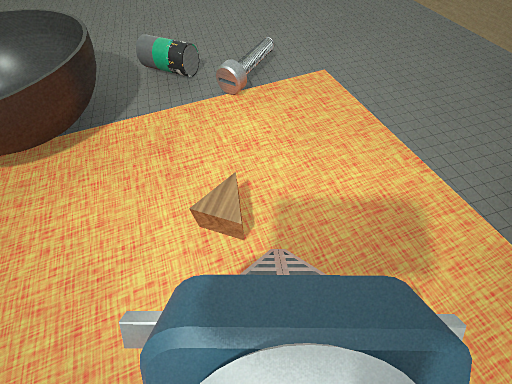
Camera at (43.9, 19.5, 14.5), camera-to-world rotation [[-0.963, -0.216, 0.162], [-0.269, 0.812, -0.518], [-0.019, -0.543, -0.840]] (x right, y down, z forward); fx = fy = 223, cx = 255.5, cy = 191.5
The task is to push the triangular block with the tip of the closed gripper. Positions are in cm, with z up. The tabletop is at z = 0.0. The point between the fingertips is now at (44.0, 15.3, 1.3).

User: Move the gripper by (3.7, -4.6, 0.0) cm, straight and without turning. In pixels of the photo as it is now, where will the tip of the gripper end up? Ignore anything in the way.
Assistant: (242, 181)

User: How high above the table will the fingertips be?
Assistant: 1.3 cm

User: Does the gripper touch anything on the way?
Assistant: Yes.

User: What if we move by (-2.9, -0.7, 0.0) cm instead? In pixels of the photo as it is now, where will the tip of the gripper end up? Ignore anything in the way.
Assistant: (327, 256)

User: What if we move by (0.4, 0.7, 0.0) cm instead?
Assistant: (268, 265)

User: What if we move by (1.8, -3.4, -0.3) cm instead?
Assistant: (262, 202)

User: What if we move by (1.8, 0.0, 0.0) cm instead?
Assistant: (249, 247)
